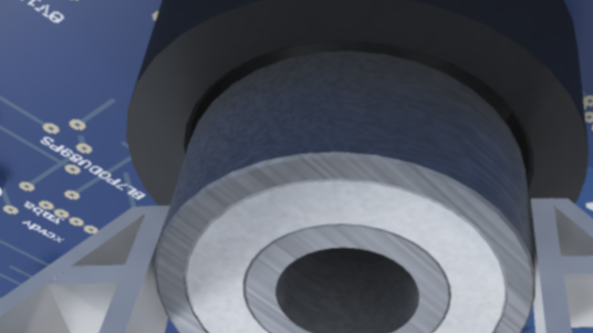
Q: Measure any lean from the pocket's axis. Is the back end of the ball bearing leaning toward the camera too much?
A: Yes
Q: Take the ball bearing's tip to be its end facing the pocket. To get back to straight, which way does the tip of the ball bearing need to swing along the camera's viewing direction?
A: Toward the camera
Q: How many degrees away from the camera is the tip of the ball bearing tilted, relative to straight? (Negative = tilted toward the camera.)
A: 8°
